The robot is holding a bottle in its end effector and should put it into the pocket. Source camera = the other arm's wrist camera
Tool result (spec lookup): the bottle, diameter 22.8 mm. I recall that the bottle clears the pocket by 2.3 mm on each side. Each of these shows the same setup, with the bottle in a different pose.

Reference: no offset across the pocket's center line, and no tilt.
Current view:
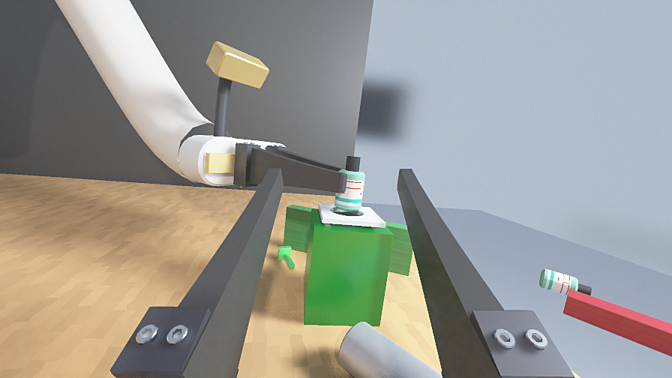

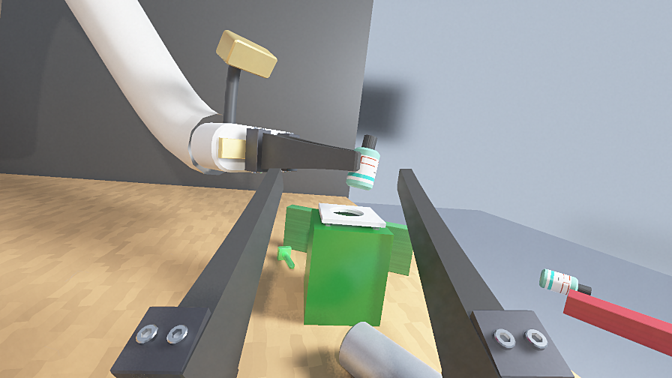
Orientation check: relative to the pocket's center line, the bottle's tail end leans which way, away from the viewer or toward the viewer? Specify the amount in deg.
11.8 degrees away
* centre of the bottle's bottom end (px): (358, 187)
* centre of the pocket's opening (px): (346, 211)
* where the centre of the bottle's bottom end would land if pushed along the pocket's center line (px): (355, 212)
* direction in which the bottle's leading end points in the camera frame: [-0.24, 0.97, -0.05]
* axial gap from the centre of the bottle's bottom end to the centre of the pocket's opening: 21.9 mm

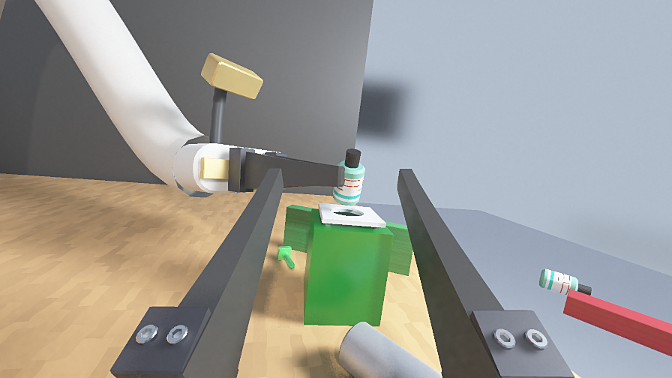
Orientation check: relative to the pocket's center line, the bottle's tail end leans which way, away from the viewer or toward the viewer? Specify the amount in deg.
20.9 degrees toward
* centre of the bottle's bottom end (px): (345, 199)
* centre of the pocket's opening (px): (346, 211)
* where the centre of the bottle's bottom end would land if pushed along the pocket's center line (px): (344, 210)
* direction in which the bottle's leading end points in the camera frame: [-0.13, 0.86, 0.50]
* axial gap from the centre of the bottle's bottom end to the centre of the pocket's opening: 10.2 mm

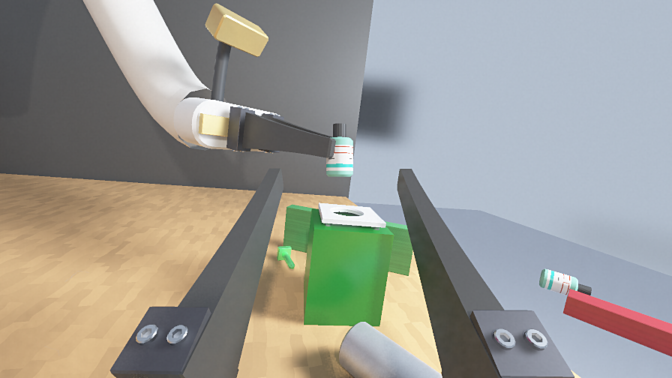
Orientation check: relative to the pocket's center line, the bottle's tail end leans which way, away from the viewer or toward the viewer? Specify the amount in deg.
6.4 degrees away
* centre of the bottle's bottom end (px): (339, 176)
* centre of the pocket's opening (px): (346, 211)
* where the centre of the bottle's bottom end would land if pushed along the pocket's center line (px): (335, 208)
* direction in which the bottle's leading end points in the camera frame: [0.00, 1.00, 0.04]
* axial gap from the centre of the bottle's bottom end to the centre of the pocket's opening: 28.7 mm

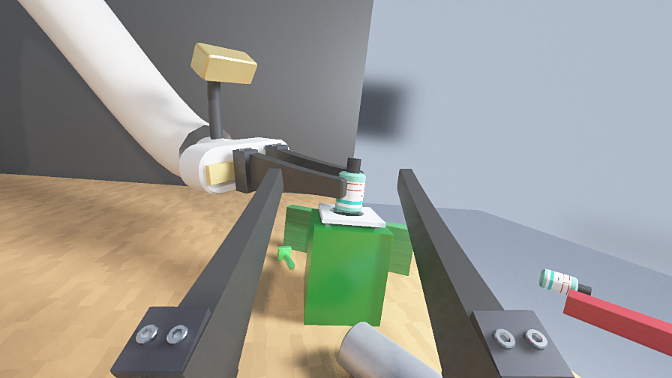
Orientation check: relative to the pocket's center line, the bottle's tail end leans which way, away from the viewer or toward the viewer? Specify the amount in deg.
0.1 degrees toward
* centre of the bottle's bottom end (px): (347, 210)
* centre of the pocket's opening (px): (346, 211)
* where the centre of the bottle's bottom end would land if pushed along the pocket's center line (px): (347, 211)
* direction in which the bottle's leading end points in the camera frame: [-0.12, 0.98, 0.15]
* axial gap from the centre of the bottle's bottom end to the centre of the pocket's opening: 1.3 mm

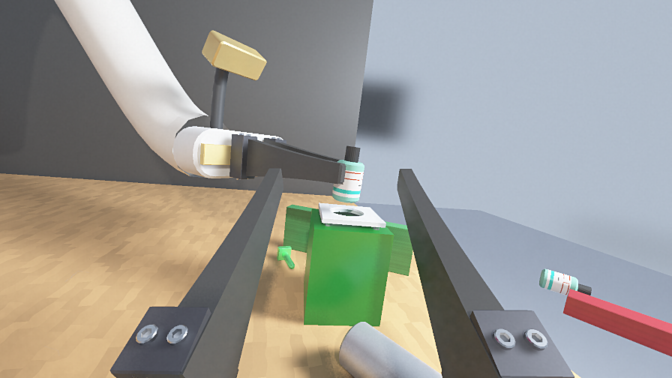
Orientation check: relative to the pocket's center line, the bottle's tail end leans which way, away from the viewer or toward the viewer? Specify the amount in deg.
0.9 degrees toward
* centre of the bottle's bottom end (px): (345, 200)
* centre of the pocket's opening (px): (346, 211)
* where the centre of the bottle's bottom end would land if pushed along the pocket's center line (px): (343, 212)
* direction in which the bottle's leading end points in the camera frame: [-0.15, 0.97, 0.17]
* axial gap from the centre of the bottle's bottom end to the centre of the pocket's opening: 10.7 mm

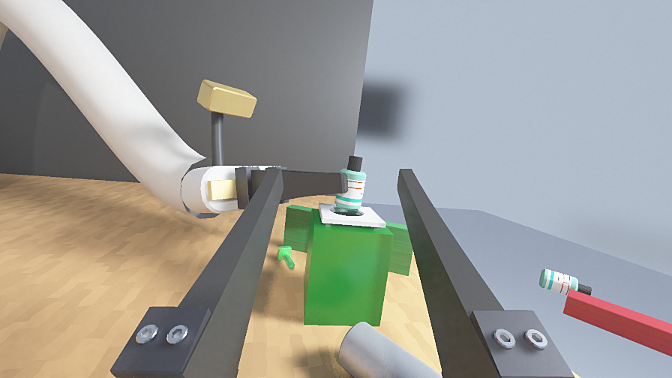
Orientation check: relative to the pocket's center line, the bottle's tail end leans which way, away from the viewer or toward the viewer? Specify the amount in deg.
0.6 degrees toward
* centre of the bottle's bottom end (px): (347, 207)
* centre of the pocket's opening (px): (346, 211)
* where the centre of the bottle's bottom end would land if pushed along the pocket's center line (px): (346, 210)
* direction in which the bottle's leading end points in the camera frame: [-0.16, 0.97, 0.16]
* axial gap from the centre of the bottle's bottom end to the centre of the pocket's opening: 2.9 mm

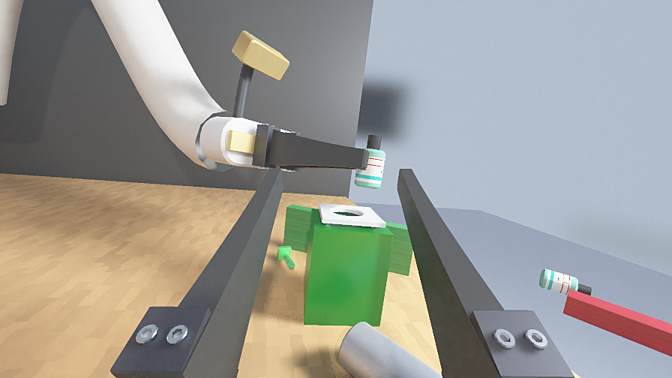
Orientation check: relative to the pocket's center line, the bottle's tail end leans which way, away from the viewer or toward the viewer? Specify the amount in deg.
4.8 degrees away
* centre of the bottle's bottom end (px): (366, 187)
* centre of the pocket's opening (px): (346, 211)
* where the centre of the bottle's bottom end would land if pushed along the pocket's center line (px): (363, 211)
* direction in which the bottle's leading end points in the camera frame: [-0.15, 0.99, 0.07]
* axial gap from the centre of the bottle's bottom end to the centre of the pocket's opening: 22.0 mm
